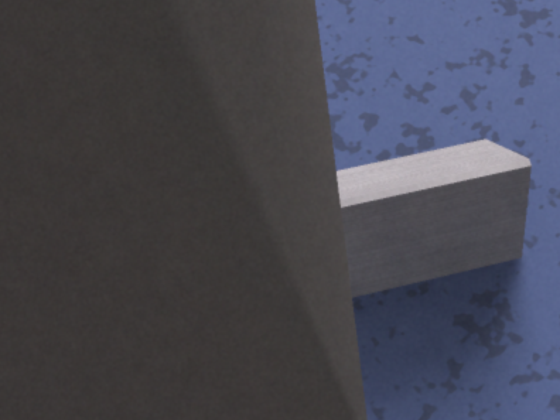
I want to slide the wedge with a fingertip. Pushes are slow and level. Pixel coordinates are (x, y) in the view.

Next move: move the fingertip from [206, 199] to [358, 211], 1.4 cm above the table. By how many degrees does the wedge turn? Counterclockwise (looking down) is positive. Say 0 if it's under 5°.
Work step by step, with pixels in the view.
In the view, it goes mostly right.
The center of mass is at [408, 208]. Projected to the push's height, it's at [408, 213].
The push's line passes through the center of mass.
Pushing right, through the center of mass, slides it with almost no turn.
Answer: 0
